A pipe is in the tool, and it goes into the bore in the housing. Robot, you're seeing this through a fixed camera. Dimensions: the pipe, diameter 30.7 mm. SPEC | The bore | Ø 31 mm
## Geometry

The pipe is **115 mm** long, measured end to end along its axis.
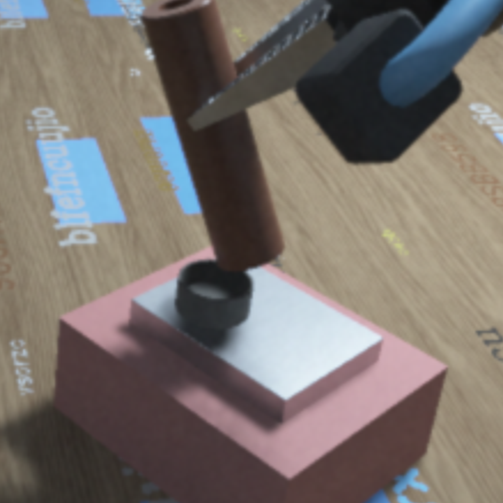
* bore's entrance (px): [216, 279]
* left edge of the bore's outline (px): [181, 273]
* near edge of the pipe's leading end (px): [248, 270]
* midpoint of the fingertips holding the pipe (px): [201, 106]
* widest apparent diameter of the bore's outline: 70 px
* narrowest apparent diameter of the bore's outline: 38 px
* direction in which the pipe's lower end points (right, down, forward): [0.28, 0.89, 0.35]
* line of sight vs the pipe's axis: 63°
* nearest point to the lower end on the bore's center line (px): [220, 246]
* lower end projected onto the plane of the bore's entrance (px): [245, 285]
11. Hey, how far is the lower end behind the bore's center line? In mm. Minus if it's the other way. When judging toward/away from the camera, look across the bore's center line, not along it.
-1.3
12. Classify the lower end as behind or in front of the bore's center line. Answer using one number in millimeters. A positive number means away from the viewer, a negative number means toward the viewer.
-1.3
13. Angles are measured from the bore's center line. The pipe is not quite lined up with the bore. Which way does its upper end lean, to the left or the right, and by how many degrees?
To the left, 22°
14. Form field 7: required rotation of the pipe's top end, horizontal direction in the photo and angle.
Right, 22°
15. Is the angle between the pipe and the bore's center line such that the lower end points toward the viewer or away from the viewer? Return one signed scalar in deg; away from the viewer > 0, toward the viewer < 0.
-2
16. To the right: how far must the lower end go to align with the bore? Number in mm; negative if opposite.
-13.2
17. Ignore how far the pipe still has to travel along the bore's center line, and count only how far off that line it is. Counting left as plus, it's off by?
-13.2 mm
